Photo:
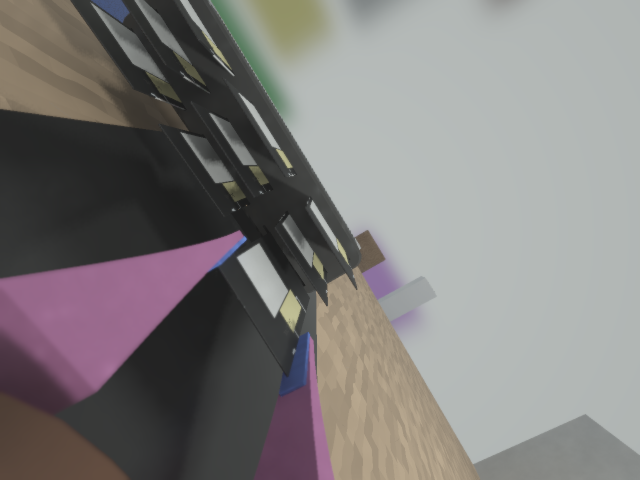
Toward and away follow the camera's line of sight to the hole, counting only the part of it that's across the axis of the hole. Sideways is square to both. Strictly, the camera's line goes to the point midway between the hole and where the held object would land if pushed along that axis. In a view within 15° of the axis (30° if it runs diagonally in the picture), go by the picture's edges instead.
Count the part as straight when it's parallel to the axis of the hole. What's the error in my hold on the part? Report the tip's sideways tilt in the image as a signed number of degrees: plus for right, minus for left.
5°
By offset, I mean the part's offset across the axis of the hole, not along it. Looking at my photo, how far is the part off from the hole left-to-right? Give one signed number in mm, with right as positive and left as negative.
+5.8 mm
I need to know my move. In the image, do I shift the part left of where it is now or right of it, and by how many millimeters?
Left of it, 5.8 mm
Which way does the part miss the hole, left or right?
right
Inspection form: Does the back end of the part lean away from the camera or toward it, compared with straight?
The back end leans 4° toward the camera.
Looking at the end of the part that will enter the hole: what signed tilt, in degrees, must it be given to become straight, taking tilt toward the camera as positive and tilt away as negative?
4°
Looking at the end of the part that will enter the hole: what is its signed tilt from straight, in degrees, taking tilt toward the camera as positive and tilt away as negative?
-4°
